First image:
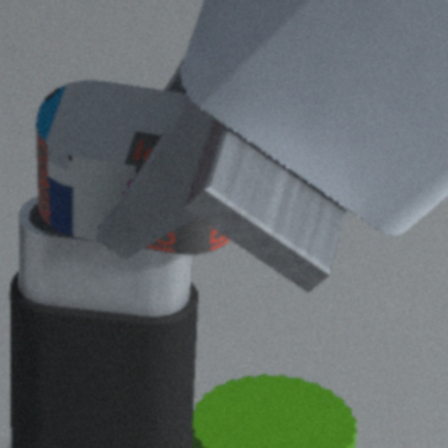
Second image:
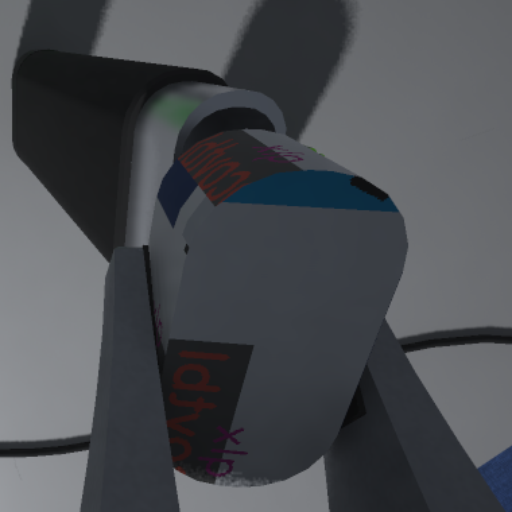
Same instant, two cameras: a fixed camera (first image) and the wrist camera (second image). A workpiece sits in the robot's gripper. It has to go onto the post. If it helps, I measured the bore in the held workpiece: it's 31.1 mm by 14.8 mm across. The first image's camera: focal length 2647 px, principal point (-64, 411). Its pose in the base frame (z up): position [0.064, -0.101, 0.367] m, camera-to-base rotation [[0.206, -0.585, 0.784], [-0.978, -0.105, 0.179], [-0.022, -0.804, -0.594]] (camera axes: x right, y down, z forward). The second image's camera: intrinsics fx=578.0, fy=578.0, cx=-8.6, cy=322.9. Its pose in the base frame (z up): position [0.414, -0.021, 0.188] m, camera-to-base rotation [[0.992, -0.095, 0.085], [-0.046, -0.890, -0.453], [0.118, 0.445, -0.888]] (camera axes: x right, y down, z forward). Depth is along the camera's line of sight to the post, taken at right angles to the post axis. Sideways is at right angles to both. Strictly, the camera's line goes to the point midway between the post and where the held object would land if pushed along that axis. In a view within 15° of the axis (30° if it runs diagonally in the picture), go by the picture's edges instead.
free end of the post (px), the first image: (105, 220)
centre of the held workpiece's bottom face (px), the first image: (139, 208)
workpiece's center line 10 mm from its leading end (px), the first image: (140, 166)
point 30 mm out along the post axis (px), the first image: (108, 67)
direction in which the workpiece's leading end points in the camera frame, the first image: [0.05, 0.65, 0.76]
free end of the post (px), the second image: (219, 217)
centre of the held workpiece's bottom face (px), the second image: (219, 272)
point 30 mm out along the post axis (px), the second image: (391, 322)
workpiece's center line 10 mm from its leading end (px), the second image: (240, 308)
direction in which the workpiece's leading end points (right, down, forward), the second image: [0.11, -0.47, 0.88]
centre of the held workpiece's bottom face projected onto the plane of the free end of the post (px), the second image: (207, 263)
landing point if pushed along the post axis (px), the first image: (139, 225)
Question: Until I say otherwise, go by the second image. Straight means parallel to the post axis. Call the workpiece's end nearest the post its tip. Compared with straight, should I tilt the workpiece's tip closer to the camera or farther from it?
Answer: Closer to the camera.
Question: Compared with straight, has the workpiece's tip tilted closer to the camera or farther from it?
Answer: Farther from the camera.
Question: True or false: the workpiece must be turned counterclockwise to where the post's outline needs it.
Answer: True
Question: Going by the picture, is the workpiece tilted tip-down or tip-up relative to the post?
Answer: tip-up
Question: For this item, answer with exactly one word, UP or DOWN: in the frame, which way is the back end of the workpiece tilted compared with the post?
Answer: DOWN
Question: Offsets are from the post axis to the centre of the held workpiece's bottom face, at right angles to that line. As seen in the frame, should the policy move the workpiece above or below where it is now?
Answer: Above
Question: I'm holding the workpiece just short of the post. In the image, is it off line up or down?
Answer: down
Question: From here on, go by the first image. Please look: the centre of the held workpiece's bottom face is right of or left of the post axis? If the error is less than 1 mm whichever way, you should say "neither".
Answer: right
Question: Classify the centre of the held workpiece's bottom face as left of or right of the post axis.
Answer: right
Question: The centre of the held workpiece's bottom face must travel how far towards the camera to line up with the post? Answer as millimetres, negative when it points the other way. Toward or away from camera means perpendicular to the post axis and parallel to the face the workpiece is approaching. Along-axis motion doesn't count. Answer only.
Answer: -1.7
